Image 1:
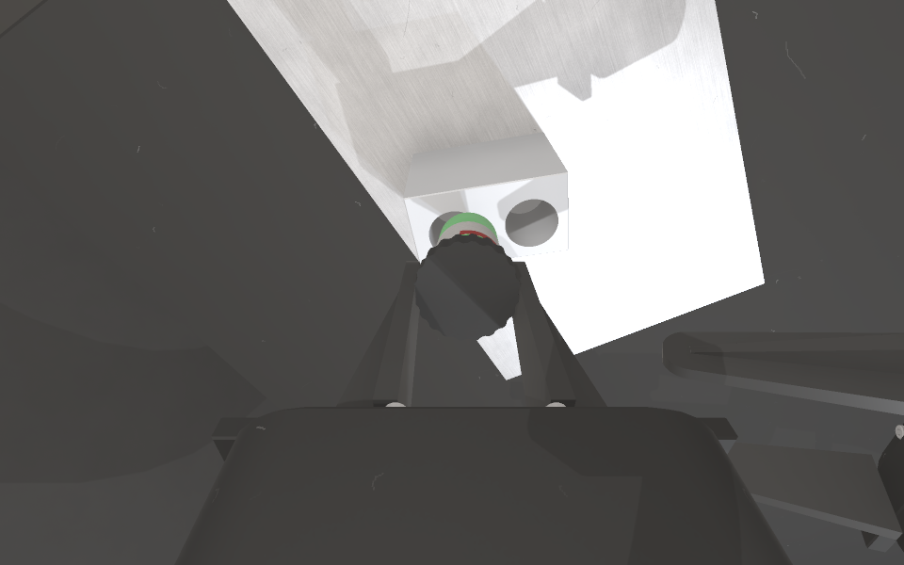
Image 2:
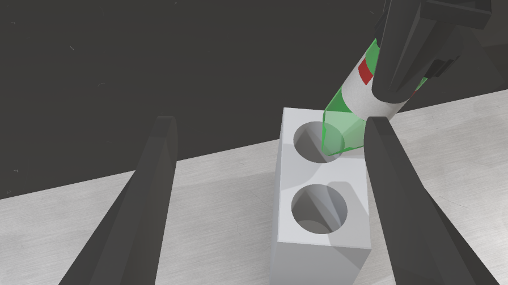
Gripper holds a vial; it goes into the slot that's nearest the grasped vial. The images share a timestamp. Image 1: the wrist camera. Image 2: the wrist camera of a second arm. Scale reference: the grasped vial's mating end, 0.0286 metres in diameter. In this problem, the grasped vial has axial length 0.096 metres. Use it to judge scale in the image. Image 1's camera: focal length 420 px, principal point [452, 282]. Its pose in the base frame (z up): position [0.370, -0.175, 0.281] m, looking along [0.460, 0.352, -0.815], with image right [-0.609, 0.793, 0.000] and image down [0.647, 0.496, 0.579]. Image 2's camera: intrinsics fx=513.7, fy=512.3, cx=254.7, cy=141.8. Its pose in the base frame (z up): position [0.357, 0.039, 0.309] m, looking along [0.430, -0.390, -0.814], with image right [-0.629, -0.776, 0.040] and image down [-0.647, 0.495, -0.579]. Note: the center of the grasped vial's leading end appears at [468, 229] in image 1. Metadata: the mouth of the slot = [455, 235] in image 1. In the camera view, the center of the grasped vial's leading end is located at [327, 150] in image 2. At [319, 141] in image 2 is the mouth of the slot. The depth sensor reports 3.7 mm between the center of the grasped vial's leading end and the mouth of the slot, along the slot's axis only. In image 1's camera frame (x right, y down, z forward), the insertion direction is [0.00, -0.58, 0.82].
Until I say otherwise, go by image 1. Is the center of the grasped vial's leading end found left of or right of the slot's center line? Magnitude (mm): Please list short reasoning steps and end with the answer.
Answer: Tip at [468, 229], slot at [455, 235]
Gap along the axis ≈ 3.7 mm
Pushed straight in, it lands at [468, 226]
Its miss has a component of 13.8 px right
Scale that way ≈ 1.79 px/mm
Offset = 13.8 / 1.79 = 7.7 mm
Answer: Right, 7.7 mm

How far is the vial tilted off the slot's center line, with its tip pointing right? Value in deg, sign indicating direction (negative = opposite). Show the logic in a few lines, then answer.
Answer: Tip at [468, 229]
50 mm back along its center line: [467, 255]
If it were straight, that would be at [472, 282]
The difference has a component of 3.6 px left
At about 2.25 px/mm, that's 3.6 / 2.25 = 1.6 mm
Its back end leans asin(1.6 / 50) = 2° that way, so its tip points right
Answer: 2

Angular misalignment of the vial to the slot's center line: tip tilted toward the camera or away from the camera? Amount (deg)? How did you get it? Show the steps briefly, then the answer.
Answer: If it were straight, the vial would be seen about 28° from end-on
It's seen about 13° from end-on
Its back end leans 28 - 13 = 15° toward the camera, so its tip points away from the camera
Answer: Away, 15°

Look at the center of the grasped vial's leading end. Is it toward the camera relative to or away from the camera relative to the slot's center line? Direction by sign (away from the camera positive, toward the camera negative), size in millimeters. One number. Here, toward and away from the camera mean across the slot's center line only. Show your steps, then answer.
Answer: Image 1: tip at [468, 229], slot at [455, 235]
Image 2: tip at [327, 150], slot at [319, 141]
Let g be the gap along the axis, d the offset away from image 1's camera, and s the offset to the right in image 1
s ≈ 7.7 mm
In image 1 it looks -2.8 mm out along the axis: 0.48 g + 0.87 d - 0.03 s = -2.8
In image 2 it looks -3.7 mm out along the axis: 0.6 g - 0.06 d - 0.8 s = -3.7
Solving: g = 3.6 mm, d = -4.9 mm
Answer: -4.9

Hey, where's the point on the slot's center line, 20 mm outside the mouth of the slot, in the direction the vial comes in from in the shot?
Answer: [455, 253]

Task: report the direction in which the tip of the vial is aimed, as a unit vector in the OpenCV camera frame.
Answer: [0.04, -0.34, 0.94]

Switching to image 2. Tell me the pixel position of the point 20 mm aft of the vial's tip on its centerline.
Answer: [343, 130]

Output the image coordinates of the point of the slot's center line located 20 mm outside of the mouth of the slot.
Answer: [324, 120]

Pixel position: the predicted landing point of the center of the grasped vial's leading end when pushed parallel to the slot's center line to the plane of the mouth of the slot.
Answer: [326, 154]

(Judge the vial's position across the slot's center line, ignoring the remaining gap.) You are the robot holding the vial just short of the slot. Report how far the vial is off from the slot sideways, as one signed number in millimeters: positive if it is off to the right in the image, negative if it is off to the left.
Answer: +5.7 mm

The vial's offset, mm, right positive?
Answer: 5.7 mm
